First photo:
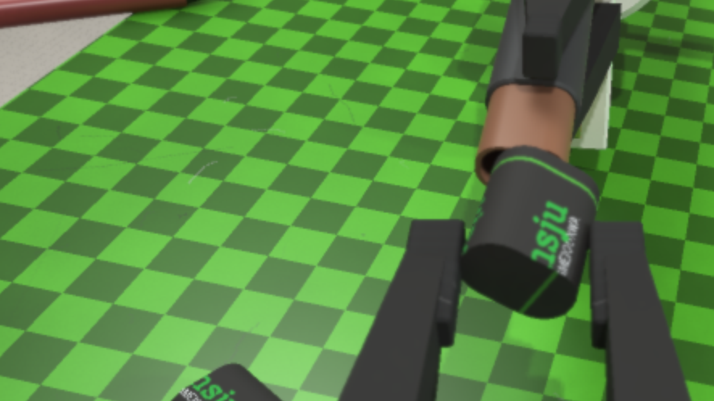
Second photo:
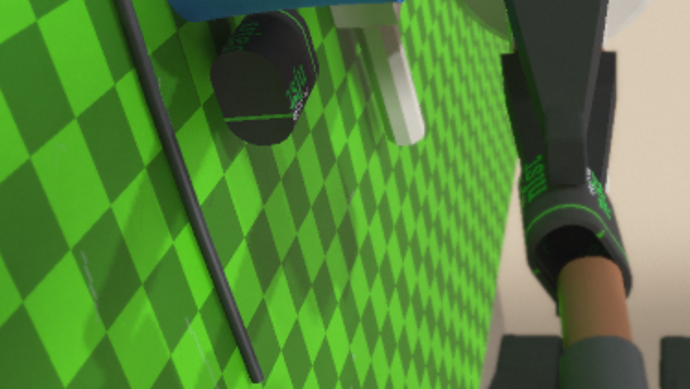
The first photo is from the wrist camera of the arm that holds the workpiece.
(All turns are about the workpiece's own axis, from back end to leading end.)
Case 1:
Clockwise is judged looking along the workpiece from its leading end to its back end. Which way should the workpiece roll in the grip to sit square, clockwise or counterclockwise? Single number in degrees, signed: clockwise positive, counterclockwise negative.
28
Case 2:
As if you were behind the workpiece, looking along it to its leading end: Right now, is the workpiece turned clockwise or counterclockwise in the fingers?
clockwise
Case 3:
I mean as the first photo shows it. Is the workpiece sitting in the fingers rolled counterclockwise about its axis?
no
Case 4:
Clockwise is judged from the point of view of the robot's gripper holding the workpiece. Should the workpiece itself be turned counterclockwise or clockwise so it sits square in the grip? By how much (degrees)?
counterclockwise, 28°
